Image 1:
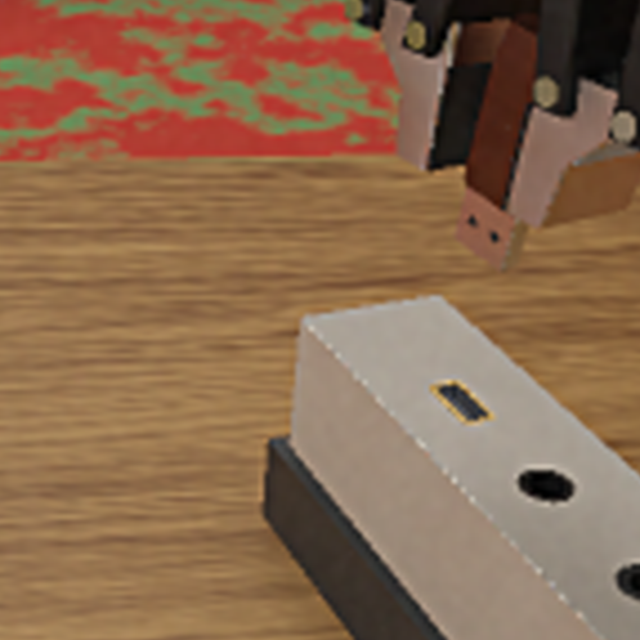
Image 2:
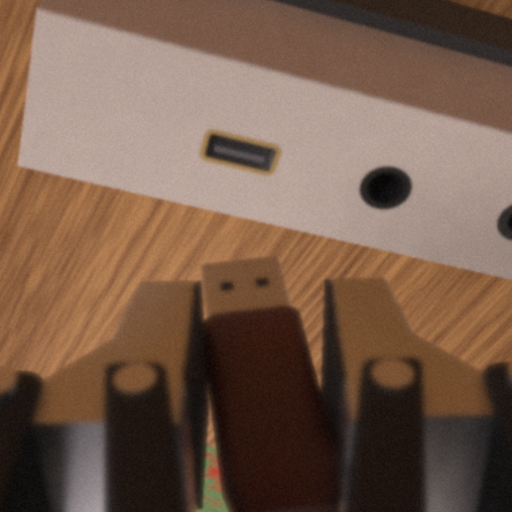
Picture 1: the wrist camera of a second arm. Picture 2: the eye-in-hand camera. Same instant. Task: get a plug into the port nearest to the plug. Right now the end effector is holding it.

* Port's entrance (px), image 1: (461, 402)
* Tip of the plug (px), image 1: (484, 252)
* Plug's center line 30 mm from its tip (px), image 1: (526, 105)
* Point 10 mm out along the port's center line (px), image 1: (468, 355)
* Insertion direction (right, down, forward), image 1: [-0.06, 0.88, 0.48]
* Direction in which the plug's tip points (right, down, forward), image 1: [-0.14, 0.78, 0.61]
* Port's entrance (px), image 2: (240, 152)
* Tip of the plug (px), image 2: (240, 269)
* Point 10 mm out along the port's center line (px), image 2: (238, 183)
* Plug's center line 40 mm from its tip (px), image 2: (284, 496)
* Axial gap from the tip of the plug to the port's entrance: 32.1 mm
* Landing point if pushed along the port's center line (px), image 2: (246, 158)
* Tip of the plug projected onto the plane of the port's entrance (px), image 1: (462, 406)
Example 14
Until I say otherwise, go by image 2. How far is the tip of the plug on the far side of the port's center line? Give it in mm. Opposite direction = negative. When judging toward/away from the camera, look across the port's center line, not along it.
1.0
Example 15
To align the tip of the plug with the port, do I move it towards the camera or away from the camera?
Towards
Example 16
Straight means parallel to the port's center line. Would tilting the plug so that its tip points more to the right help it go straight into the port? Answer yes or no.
yes
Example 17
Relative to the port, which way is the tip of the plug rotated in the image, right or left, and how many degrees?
Left, 10 degrees
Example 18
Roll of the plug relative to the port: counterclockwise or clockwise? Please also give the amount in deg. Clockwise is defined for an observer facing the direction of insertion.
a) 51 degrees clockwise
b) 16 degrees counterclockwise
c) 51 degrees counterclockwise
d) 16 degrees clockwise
b
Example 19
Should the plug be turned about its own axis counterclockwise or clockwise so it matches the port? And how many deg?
Clockwise, 16 degrees
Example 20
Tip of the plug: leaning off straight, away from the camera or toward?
Toward
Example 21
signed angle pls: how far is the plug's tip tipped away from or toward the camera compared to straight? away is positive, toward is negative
-2°
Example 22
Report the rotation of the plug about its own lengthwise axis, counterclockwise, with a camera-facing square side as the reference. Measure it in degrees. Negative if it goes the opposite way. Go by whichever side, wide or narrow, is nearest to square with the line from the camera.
-7
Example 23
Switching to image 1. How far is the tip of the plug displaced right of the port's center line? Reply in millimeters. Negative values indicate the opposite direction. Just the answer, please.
0.2
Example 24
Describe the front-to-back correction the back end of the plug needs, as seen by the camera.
Leaning away from the camera
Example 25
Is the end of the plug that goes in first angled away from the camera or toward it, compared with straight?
away
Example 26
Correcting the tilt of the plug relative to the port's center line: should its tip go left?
No
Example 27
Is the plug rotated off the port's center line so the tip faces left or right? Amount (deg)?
Left, 6 degrees
